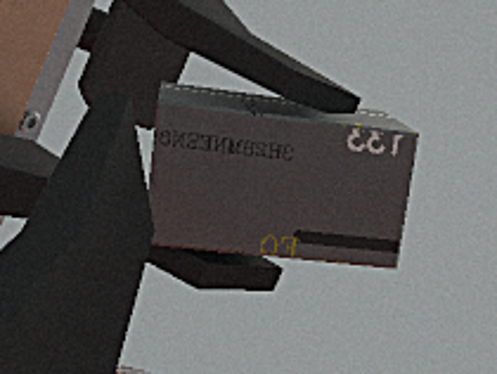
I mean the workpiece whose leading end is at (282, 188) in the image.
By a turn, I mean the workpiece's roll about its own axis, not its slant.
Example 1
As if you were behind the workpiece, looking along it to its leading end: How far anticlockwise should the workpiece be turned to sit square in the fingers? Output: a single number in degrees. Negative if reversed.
16

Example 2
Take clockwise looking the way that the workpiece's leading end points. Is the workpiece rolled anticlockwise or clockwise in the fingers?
Clockwise
